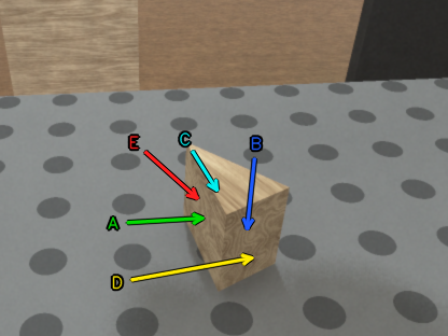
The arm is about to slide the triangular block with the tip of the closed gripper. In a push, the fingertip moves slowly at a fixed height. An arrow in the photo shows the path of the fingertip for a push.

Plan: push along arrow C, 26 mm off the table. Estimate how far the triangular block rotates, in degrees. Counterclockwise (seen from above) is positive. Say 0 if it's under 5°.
21
